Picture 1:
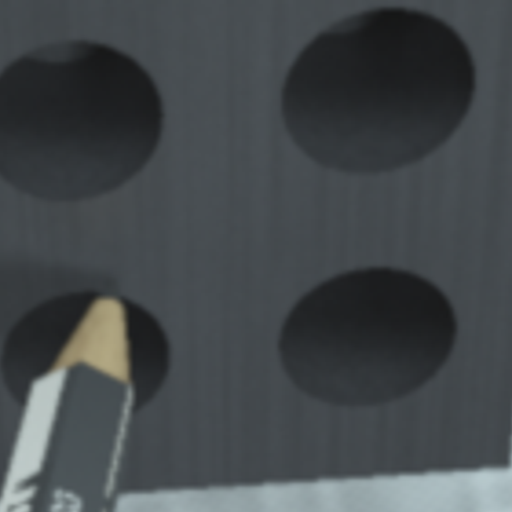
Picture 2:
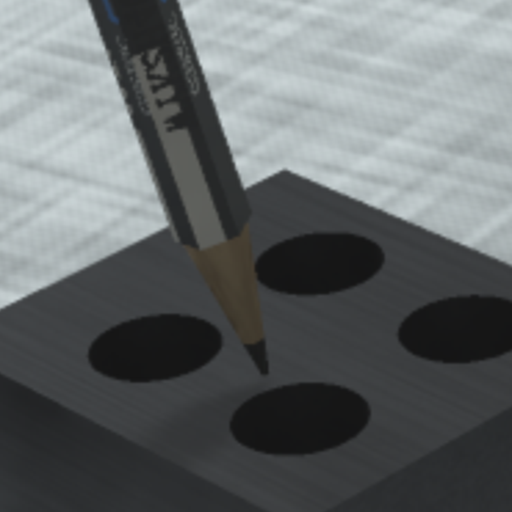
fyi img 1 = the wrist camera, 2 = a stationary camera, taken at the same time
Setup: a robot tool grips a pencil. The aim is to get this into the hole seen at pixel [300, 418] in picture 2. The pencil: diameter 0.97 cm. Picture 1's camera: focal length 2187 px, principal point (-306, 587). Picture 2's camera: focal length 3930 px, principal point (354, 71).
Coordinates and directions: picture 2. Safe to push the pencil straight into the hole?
No. Swing the pencil's back end 10° to the right and 2° further from the camera, pivoting on its leading end. Shift the pencil 3 mm to the right and 10 mm nearer to the camera. Then guide it straight in.
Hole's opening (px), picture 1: (84, 360)
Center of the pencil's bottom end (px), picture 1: (114, 283)
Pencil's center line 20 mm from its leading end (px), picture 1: (85, 398)
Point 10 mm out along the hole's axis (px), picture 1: (88, 423)
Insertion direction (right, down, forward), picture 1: [0.09, -0.68, 0.73]
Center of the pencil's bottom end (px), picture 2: (265, 373)
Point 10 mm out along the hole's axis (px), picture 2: (291, 345)
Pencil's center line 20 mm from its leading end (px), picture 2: (216, 236)
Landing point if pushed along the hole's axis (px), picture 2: (266, 381)
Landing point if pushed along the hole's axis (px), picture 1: (113, 276)
